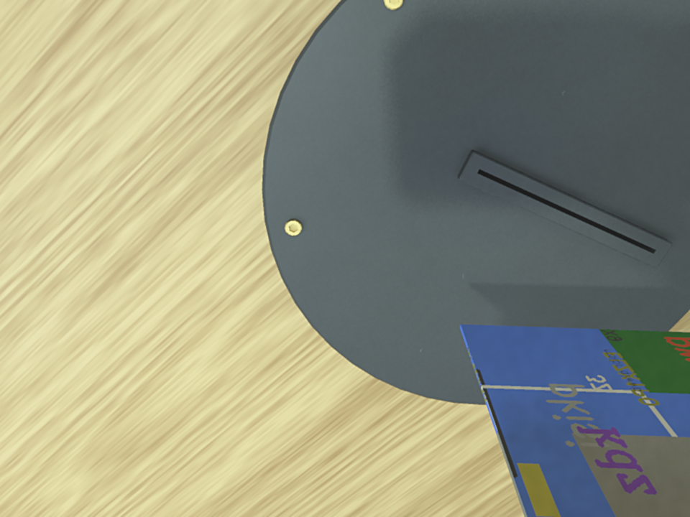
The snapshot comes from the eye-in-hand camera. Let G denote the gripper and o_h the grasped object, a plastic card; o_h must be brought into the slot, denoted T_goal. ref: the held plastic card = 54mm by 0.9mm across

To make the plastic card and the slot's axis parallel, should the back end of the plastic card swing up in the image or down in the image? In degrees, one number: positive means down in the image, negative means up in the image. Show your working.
Tip at [587, 330]
30 mm back along its center line: [650, 414]
If it were straight, that would be at [657, 412]
The difference has a component of 1.9 px down in the image
At about 5.21 px/mm, that's 1.9 / 5.21 = 0.4 mm
Its back end leans asin(0.4 / 30) = 1° that way, so its tip points up in the image
Answer: -1

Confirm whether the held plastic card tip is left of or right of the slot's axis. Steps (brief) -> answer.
Tip at [587, 330], slot at [568, 212]
Gap along the axis ≈ 37.8 mm
Pushed straight in, it lands at [532, 266]
Its miss has a component of 30.0 px left
Scale that way ≈ 3.72 px/mm
Offset = 30.0 / 3.72 = 8.1 mm
Answer: left

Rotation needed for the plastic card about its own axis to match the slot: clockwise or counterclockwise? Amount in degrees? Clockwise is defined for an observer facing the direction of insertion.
23° clockwise

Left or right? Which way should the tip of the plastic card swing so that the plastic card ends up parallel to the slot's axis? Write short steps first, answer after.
Tip at [587, 330]
30 mm back along its center line: [650, 414]
If it were straight, that would be at [657, 412]
The difference has a component of 6.8 px left
At about 5.95 px/mm, that's 6.8 / 5.95 = 1.1 mm
Its back end leans asin(1.1 / 30) = 2° that way, so its tip points right
Answer: left

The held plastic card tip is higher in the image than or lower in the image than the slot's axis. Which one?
lower

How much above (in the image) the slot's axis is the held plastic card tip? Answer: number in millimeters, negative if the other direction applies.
-15.2

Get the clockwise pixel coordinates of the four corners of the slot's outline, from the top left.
[483, 170], [652, 248], [650, 252], [480, 175]

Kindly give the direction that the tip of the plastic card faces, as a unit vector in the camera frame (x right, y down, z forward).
[0.02, -0.36, 0.93]

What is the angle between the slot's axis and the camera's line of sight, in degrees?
26

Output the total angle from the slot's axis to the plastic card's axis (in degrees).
2
